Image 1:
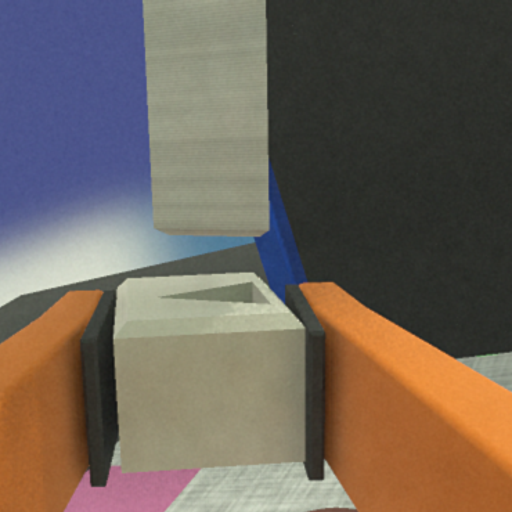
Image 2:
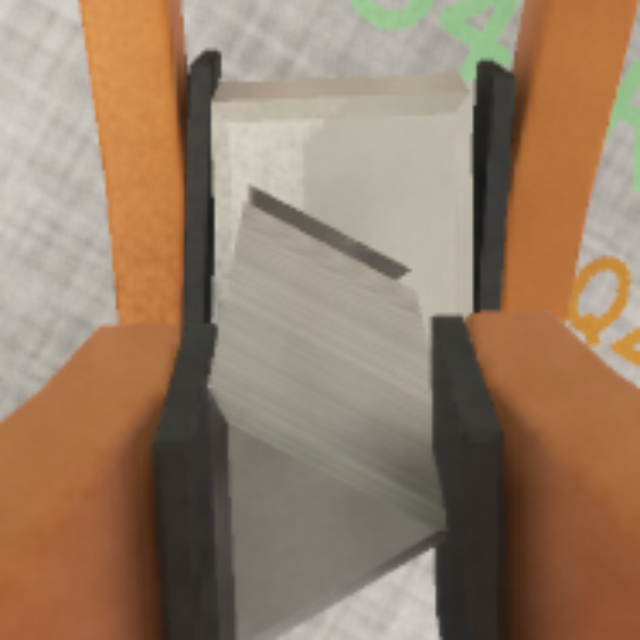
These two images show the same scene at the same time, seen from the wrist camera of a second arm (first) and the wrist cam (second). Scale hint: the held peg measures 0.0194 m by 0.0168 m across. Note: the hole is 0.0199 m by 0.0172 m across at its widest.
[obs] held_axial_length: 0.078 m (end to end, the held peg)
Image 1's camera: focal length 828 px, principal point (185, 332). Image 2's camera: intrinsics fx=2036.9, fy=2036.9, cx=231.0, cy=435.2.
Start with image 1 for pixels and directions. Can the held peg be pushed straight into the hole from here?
Yes. It's lined up and straight, so push it straight in.
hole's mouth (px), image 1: (226, 293)
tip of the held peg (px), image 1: (224, 232)
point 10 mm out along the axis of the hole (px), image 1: (224, 232)
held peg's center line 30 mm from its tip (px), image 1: (218, 33)
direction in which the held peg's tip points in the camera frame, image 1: [0.04, 0.97, 0.23]
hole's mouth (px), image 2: (304, 273)
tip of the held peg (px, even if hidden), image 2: (303, 292)
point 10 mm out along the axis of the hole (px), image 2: (303, 292)
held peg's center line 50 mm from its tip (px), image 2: (302, 421)
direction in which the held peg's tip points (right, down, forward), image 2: [0.04, -0.27, 0.96]
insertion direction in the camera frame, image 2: [0.04, -0.27, 0.96]
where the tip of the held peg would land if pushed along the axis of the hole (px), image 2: (304, 273)
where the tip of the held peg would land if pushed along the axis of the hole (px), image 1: (226, 293)

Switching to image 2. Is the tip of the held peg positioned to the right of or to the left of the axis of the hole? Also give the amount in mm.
0 mm
